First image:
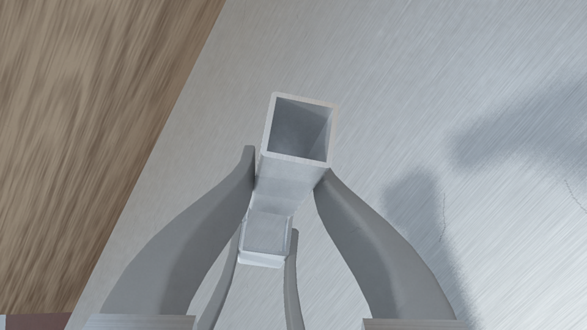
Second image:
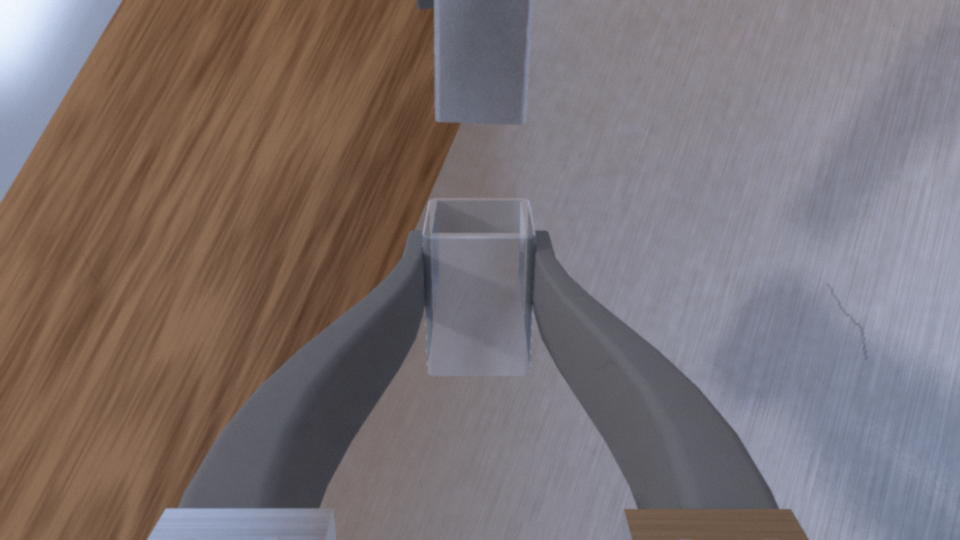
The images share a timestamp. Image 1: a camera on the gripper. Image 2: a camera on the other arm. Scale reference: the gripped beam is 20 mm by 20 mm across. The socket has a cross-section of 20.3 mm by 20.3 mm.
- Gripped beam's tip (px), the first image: [274, 191]
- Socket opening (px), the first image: [266, 228]
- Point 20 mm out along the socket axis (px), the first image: [270, 216]
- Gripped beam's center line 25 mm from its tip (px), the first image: [281, 177]
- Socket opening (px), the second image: [478, 215]
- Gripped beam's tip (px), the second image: [481, 108]
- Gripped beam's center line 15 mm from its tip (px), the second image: [483, 41]
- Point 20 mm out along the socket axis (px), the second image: [479, 129]
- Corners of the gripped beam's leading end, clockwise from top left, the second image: [441, 93], [523, 96], [525, 125], [434, 121]
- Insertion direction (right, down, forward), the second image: [0.00, 0.90, 0.44]
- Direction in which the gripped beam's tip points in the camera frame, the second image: [-0.03, 0.85, 0.53]
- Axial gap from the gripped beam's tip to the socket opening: 22.0 mm
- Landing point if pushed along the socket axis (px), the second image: [481, 198]
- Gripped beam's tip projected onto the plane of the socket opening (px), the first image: [270, 206]
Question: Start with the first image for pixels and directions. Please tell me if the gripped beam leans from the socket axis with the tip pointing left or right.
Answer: Left
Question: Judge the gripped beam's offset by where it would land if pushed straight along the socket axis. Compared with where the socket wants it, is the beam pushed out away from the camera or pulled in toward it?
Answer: Pushed out
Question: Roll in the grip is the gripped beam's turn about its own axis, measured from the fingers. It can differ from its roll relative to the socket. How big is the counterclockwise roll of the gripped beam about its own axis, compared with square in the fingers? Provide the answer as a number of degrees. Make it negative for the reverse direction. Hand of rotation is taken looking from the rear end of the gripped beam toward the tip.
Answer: -8
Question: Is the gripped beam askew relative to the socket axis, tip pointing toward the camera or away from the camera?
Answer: Away
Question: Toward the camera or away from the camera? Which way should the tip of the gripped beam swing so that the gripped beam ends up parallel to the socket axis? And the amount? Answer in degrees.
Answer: 6 deg toward
